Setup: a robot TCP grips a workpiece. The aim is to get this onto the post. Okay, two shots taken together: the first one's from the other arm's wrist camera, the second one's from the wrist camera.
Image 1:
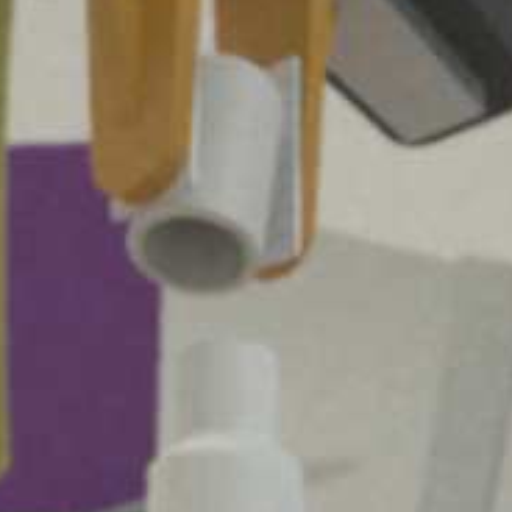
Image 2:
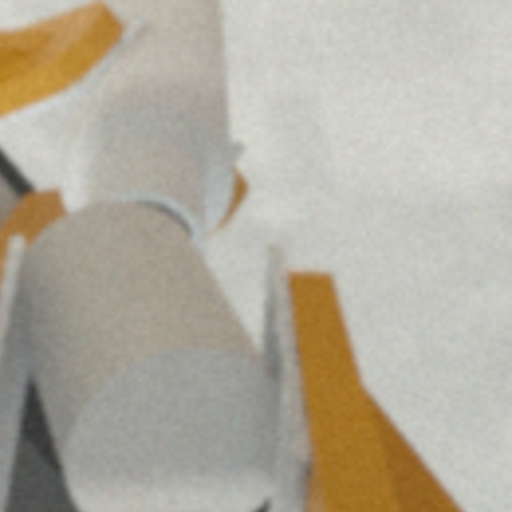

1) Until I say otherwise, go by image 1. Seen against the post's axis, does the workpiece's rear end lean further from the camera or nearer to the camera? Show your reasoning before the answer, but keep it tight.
Leading end at (193,254)
20 mm back along its center line: (218,123)
If it were straight, that would be at (196,96)
The difference has a component of 22.3 px further from the camera
At about 5.2 px/mm, that's 22.3 / 5.2 = 4.3 mm
Its rear end leans asin(4.3 / 20) = 12° that way, so its leading end points nearer to the camera
Answer: further
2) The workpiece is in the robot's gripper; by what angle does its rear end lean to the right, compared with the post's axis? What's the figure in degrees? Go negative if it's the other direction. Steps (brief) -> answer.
Leading end at (193,254)
20 mm back along its center line: (218,123)
If it were straight, that would be at (196,96)
The difference has a component of 22.2 px to the right
At about 8.44 px/mm, that's 22.2 / 8.44 = 2.6 mm
Its rear end leans asin(2.6 / 20) = 7° that way, so its leading end points to the left
Answer: 7
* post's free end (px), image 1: (226,358)
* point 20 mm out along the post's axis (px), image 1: (227,192)
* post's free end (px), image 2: (142,247)
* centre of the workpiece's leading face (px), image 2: (108,288)
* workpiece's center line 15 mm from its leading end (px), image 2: (152,387)
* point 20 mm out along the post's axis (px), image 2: (135,374)
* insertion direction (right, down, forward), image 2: [0.04, -0.48, 0.88]
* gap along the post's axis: 12.2 mm
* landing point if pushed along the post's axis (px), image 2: (115,217)
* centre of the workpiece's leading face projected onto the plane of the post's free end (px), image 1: (192,357)
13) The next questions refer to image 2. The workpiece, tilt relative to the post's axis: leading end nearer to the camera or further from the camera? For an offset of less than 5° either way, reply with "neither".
neither
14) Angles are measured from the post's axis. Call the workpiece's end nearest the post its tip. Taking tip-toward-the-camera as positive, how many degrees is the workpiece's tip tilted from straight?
-3 degrees
